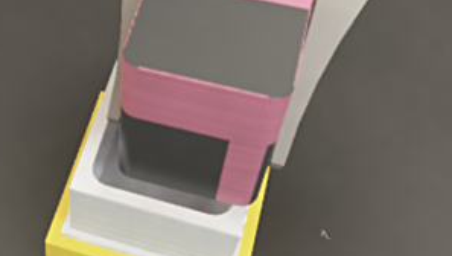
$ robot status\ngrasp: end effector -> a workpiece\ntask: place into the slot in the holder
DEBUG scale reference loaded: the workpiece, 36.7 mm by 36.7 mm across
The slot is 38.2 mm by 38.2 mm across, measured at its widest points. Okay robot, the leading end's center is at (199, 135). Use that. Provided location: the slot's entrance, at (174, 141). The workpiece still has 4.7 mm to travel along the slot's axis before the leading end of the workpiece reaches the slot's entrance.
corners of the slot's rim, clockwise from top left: (125, 71), (256, 104), (229, 220), (86, 180)
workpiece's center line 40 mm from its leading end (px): (217, 37)
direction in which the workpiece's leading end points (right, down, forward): [0.06, 0.57, 0.82]
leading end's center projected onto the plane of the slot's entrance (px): (196, 144)
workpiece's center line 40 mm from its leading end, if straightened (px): (222, 38)

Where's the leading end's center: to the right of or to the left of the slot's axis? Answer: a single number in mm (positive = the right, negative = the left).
6.1

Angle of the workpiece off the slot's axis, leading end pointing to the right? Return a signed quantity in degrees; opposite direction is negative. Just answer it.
2
